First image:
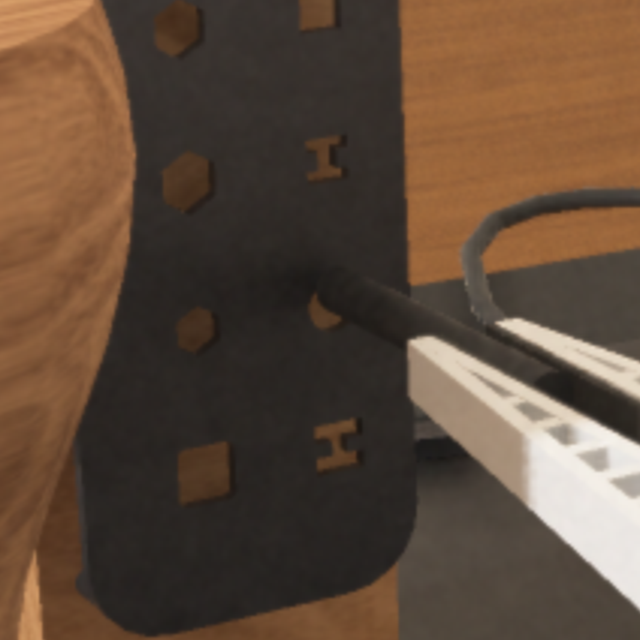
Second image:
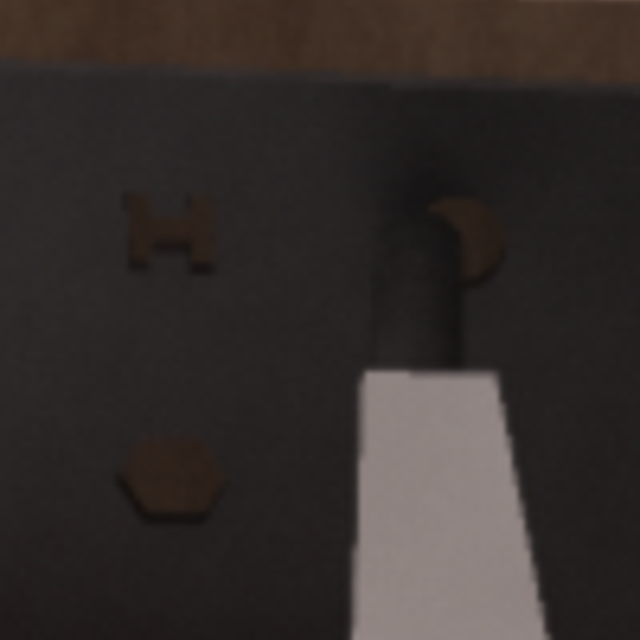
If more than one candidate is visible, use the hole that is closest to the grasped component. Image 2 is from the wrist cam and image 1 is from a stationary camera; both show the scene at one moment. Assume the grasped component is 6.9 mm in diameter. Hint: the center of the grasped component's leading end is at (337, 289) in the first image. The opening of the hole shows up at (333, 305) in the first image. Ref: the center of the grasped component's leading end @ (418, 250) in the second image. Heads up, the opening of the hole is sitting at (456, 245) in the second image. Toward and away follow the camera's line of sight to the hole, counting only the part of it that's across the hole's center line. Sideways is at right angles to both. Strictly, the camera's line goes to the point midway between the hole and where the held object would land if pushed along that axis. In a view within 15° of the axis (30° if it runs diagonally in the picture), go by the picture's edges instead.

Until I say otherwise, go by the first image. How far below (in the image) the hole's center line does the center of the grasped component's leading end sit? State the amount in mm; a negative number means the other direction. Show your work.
Tip at (337, 289), hole at (333, 305)
Gap along the axis ≈ 1.4 mm
Pushed straight in, it lands at (333, 286)
Its miss has a component of 16.6 px toward the top of the picture
Scale that way ≈ 6.87 px/mm
Offset = 16.6 / 6.87 = 2.4 mm
=> -2.4

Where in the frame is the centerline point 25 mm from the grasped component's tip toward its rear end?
(420, 330)

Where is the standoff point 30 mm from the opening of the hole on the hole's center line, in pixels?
(432, 361)

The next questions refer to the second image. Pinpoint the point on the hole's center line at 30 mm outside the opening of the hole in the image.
(466, 430)

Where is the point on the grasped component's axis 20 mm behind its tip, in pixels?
(415, 369)

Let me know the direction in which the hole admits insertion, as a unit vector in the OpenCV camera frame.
[-0.02, -0.54, 0.84]

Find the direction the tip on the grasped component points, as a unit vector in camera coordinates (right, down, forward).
[0.00, -0.54, 0.84]

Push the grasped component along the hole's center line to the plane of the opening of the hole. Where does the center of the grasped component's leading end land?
(418, 243)

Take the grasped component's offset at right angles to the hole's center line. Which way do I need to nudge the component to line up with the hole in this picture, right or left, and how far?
Right, 2.9 mm

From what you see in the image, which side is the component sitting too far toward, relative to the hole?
The left
